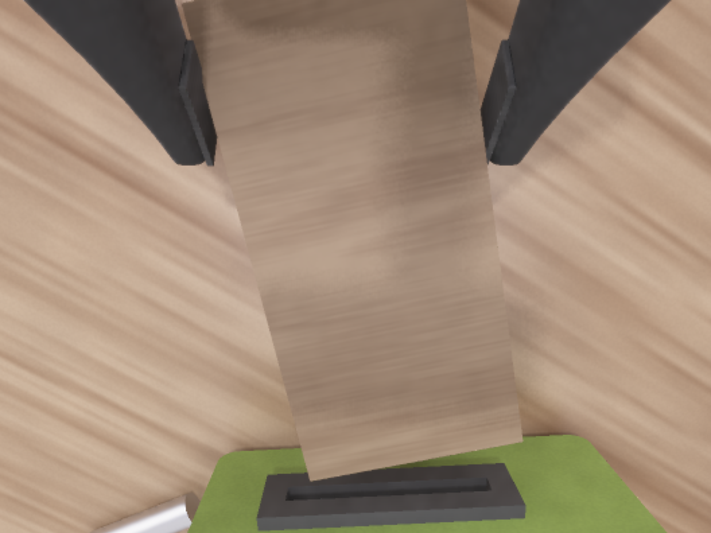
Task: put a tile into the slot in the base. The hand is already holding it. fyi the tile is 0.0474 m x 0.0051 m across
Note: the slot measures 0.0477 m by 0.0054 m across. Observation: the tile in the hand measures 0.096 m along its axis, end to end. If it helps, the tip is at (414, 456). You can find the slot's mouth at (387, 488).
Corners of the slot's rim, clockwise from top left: (287, 487), (486, 477), (492, 490), (285, 500)
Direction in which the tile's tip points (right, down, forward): [0.21, 0.93, 0.29]
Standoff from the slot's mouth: 10.2 mm
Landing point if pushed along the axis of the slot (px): (414, 495)
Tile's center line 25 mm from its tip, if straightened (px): (411, 351)
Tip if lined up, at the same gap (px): (386, 450)

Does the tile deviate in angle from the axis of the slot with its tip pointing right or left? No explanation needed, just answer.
Right

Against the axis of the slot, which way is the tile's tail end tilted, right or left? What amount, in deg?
Left, 9 degrees

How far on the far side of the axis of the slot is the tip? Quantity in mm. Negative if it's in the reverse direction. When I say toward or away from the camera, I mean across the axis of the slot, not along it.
-2.5

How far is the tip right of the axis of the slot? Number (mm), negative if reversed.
6.2

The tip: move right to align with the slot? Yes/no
No

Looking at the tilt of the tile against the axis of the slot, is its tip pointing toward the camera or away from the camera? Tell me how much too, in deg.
Away, 1 degree

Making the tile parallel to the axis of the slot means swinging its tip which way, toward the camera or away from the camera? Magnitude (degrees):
Toward, 1 degree
